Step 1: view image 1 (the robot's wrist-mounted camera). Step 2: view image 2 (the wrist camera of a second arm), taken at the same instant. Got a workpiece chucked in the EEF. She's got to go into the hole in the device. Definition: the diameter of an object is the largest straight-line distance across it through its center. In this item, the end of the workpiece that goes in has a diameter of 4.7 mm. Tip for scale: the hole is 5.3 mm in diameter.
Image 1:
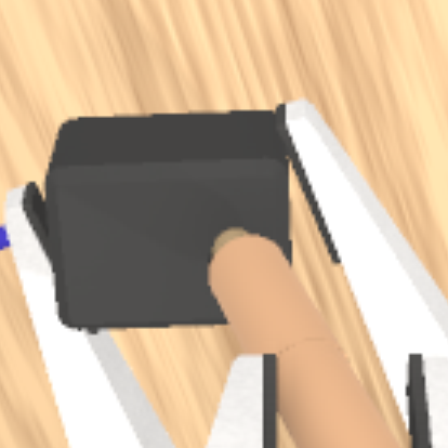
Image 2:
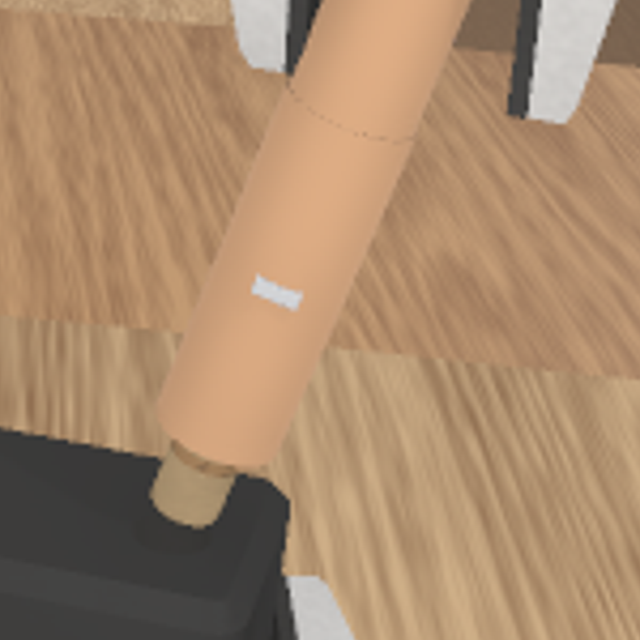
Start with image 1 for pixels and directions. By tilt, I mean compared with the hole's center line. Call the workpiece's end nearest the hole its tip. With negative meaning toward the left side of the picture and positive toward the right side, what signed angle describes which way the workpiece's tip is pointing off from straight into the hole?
-15°
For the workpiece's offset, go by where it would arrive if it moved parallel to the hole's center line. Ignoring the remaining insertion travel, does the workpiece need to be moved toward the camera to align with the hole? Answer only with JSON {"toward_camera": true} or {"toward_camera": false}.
{"toward_camera": false}
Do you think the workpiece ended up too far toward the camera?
Yes
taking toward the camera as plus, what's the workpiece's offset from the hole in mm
+2.2 mm
